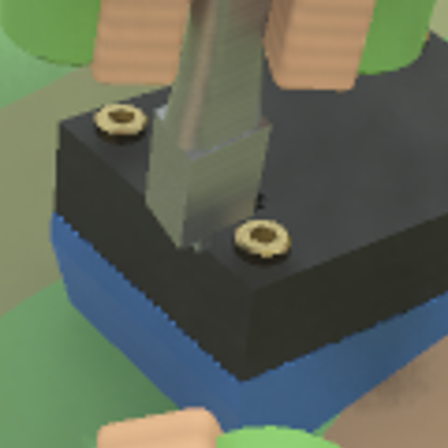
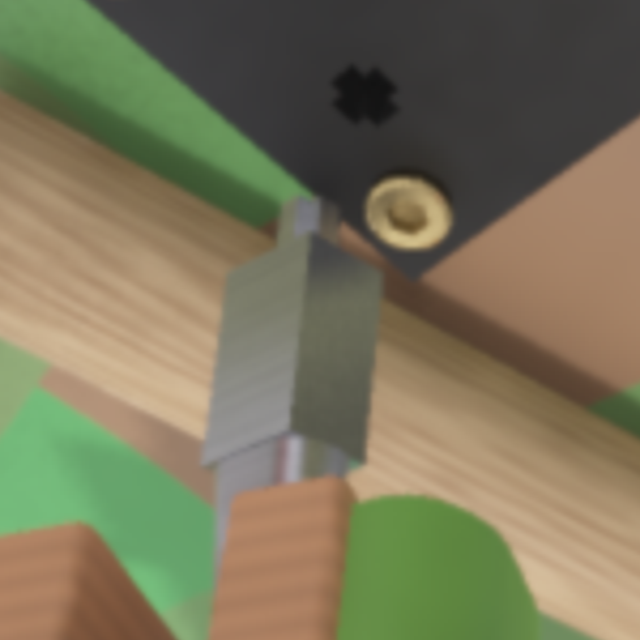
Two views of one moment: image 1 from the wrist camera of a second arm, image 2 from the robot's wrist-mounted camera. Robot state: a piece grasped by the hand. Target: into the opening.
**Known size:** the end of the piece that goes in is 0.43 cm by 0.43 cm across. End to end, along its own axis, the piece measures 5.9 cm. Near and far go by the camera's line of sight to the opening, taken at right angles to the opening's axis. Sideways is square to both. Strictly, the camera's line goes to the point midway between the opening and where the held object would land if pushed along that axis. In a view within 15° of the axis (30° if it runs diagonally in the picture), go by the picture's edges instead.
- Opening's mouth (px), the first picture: (244, 199)
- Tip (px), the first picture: (195, 236)
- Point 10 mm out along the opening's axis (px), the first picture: (253, 127)
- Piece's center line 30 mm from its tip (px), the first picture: (220, 67)
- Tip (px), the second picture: (311, 210)
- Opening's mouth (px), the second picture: (365, 96)
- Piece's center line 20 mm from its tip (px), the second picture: (285, 442)
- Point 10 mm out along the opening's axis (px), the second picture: (342, 174)
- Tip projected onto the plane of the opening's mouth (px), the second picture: (313, 203)
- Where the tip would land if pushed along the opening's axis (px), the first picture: (194, 243)
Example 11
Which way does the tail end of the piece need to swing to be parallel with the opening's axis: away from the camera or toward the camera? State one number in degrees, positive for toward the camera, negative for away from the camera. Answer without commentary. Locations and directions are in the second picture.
18
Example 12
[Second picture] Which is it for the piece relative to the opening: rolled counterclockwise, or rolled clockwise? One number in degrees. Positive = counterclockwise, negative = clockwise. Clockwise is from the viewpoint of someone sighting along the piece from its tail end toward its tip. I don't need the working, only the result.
-3
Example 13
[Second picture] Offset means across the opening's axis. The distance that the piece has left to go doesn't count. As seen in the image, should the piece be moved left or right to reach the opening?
Right
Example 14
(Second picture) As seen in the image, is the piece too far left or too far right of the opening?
Too far left
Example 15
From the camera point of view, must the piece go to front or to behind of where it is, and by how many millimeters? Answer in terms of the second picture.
To front, 10.8 mm
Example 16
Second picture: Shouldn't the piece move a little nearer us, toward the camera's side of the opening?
Yes
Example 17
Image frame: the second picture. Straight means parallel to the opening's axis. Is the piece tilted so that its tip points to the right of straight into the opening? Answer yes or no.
no
